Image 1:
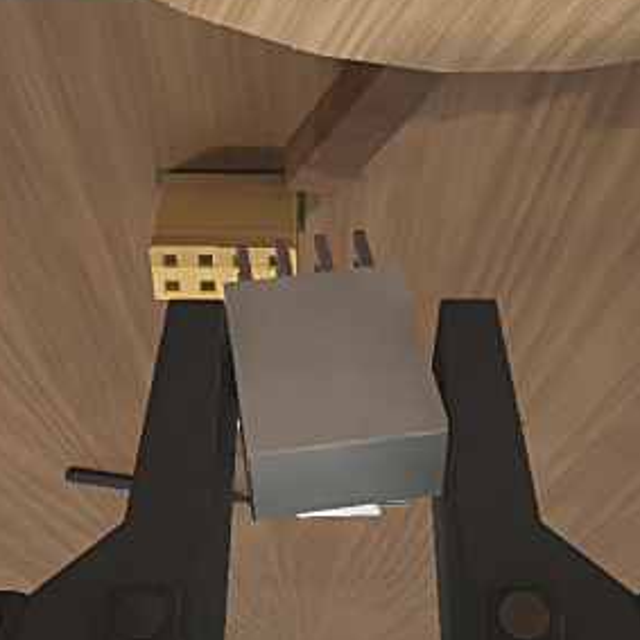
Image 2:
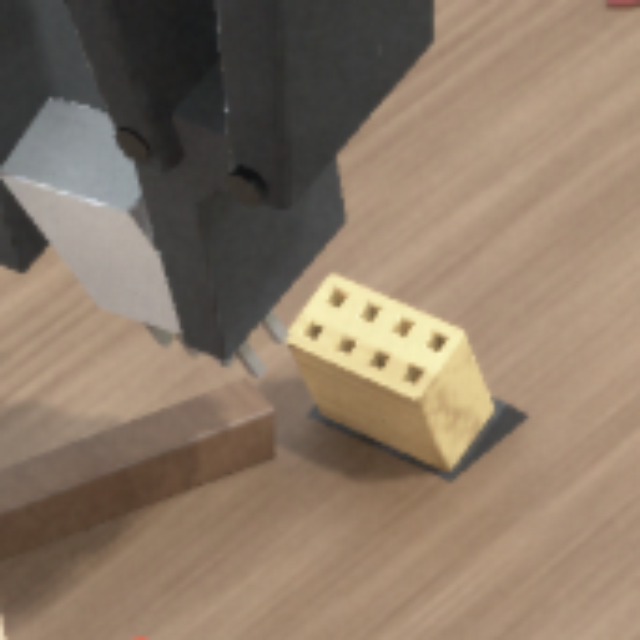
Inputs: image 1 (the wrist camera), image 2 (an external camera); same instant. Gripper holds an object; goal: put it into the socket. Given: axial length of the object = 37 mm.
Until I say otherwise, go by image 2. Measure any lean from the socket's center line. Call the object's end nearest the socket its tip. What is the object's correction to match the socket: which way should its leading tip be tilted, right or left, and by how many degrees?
Left, 7 degrees
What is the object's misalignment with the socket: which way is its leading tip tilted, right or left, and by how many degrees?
Right, 7 degrees
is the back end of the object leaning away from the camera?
yes
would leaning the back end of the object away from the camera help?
no
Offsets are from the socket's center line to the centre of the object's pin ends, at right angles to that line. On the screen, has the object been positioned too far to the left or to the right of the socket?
It has been positioned too far to the left.
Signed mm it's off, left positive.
16.4 mm
